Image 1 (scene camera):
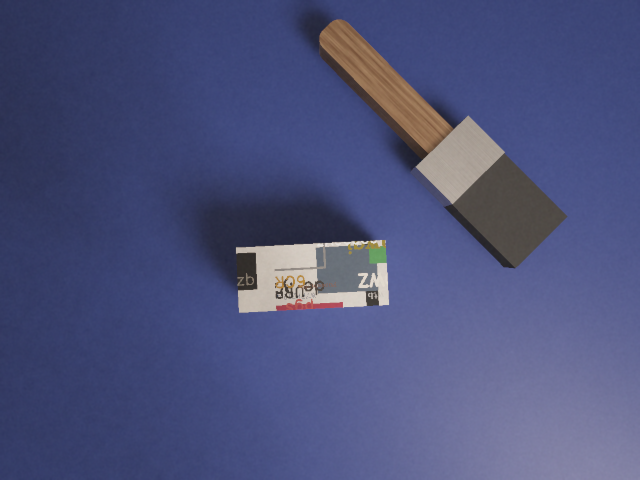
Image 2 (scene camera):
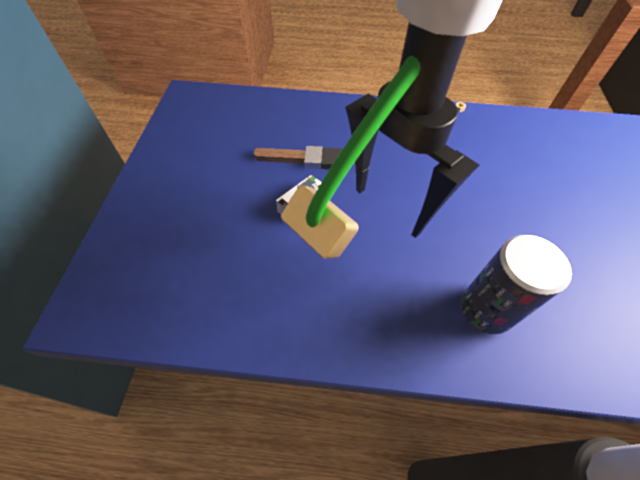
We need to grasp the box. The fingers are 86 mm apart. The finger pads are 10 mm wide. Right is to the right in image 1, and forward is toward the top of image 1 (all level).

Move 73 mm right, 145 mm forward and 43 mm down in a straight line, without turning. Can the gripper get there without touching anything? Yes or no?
Yes
